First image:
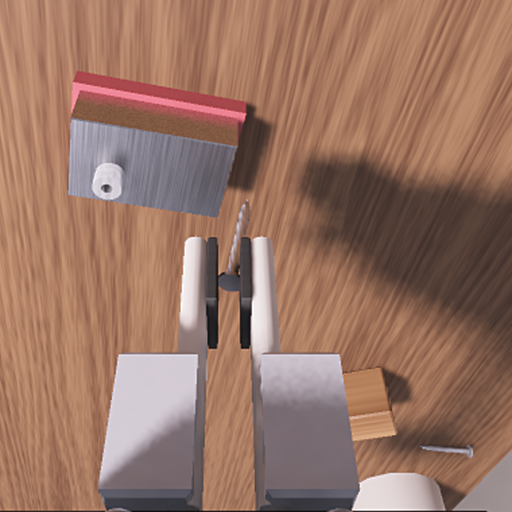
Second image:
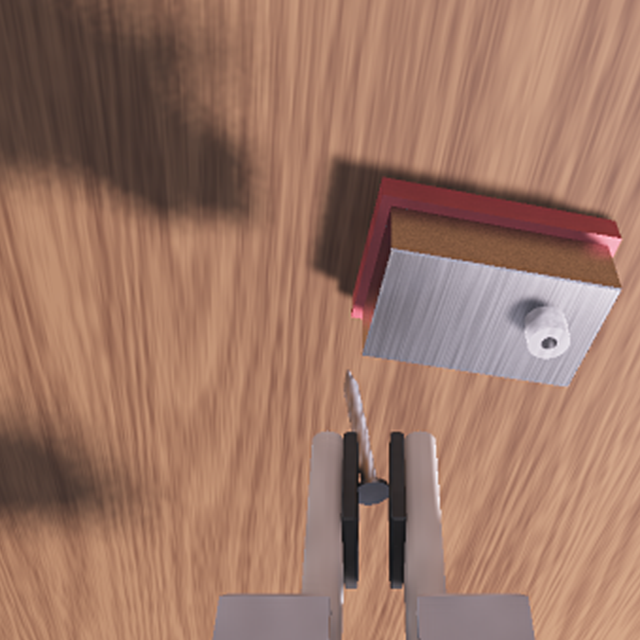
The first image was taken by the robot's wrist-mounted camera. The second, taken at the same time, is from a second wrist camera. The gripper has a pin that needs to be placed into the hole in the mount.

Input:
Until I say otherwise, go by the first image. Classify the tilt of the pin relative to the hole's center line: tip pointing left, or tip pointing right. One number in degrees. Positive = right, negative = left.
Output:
9

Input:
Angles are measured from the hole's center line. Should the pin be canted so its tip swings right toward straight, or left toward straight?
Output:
Left

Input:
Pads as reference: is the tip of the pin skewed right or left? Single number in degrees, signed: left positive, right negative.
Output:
-9

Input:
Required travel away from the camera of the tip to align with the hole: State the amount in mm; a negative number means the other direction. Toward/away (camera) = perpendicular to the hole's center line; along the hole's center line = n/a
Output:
7.0

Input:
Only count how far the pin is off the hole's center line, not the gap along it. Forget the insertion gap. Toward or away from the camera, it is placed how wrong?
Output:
Too much toward the camera

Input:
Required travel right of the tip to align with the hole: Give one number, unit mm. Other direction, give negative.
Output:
-41.8

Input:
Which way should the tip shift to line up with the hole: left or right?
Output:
left
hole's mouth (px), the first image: (106, 188)
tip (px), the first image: (247, 200)
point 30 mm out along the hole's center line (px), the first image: (89, 262)
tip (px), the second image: (347, 370)
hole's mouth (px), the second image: (549, 343)
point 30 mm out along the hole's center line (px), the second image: (573, 454)
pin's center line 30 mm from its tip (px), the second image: (370, 486)
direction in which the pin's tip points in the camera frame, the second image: [-0.16, -0.71, 0.69]
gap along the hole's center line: 6.7 mm
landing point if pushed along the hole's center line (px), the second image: (348, 347)
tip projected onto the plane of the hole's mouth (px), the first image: (247, 185)
